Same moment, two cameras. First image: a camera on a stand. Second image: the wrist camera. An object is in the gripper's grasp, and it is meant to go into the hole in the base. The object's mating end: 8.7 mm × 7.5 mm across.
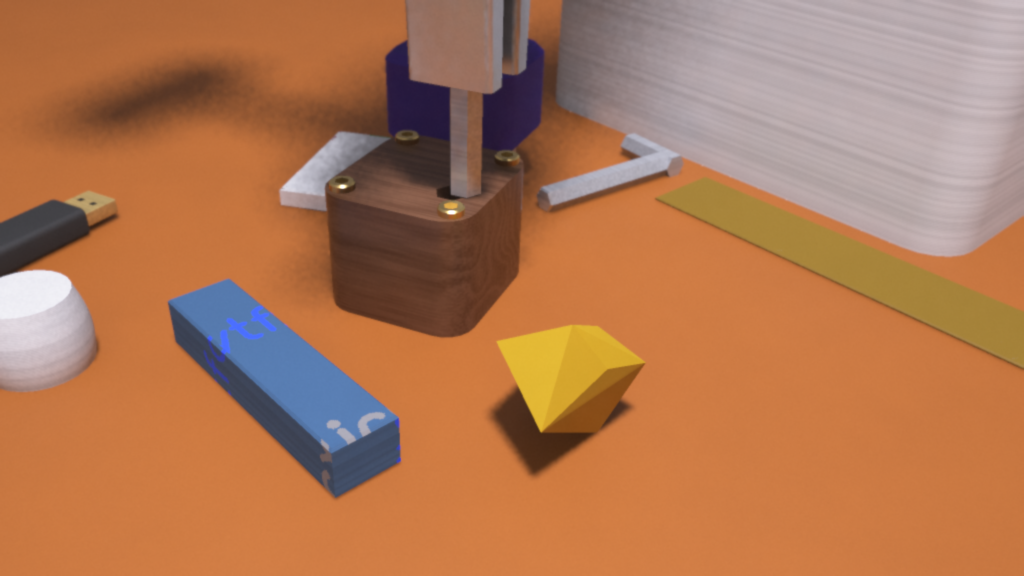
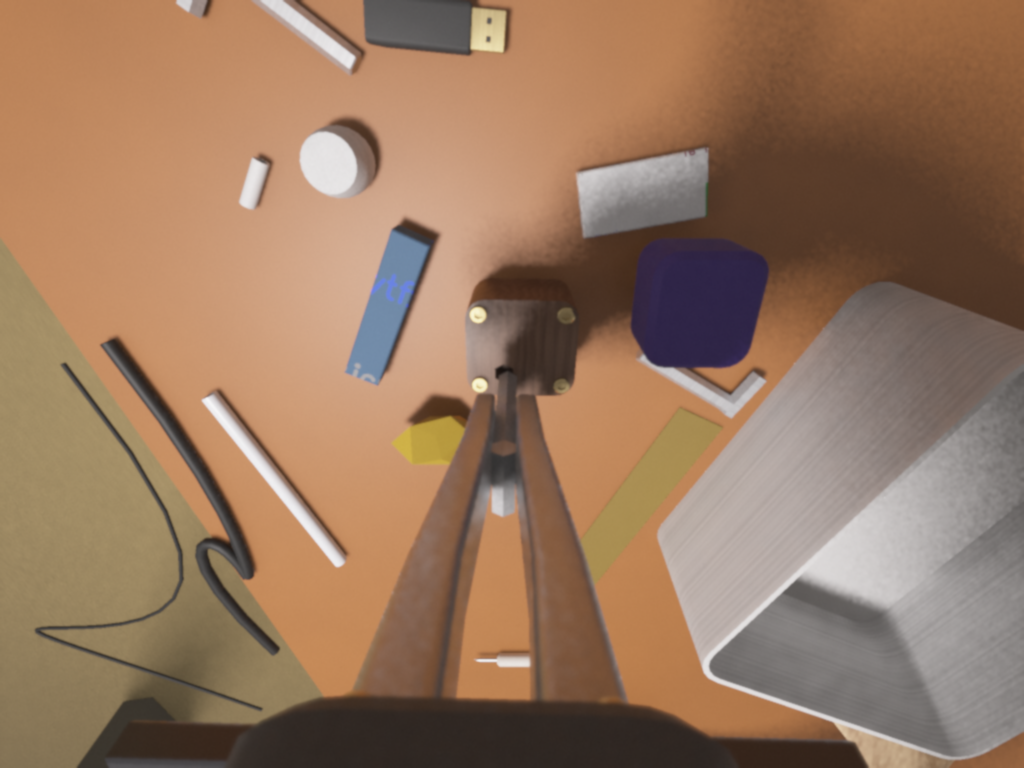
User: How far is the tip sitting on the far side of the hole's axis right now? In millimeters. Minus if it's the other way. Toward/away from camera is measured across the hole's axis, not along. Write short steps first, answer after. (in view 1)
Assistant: View 1: tip at [465, 192], hole at [451, 192]
View 2: tip at [507, 380], hole at [504, 373]
Let g be the gap along the axis, d the offset away from view 1's camera, and s the offset to the right in view 1
s ≈ 3.4 mm
In view 1 it looks 0.2 mm out along the axis: 0.9 g + 0.44 d = 0.2
In view 2 it looks 1.8 mm across the axis (right is positive): 0.87 d + 0.49 s = 1.8
Solving: g = 0.1 mm, d = 0.2 mm
So: +0.2
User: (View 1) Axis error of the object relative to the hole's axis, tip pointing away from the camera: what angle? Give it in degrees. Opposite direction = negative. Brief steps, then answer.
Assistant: If it were straight, the object would be seen about 64° from end-on
It's seen about 64° from end-on
Its back end leans 64 - 64 = 0°
So: 0
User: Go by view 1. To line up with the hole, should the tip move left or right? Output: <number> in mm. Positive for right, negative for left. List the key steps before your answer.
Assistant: Tip at [465, 192], hole at [451, 192]
Gap along the axis ≈ 0.2 mm
Pushed straight in, it lands at [465, 192]
Its miss has a component of 13.4 px right
Scale that way ≈ 3.94 px/mm
Offset = 13.4 / 3.94 = 3.4 mm
So: -3.4
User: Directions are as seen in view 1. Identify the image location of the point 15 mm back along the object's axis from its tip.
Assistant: [465, 136]
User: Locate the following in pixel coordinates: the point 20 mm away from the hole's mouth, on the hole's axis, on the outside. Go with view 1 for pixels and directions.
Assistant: [451, 118]
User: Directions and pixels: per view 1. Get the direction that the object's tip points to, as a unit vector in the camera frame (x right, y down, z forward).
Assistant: [-0.04, 0.85, 0.53]
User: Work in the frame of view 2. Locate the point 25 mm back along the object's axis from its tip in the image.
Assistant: [506, 409]
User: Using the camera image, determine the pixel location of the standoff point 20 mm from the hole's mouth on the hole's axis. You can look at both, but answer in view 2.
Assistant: [502, 396]
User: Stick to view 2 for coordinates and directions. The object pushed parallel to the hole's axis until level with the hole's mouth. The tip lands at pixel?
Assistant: [507, 379]
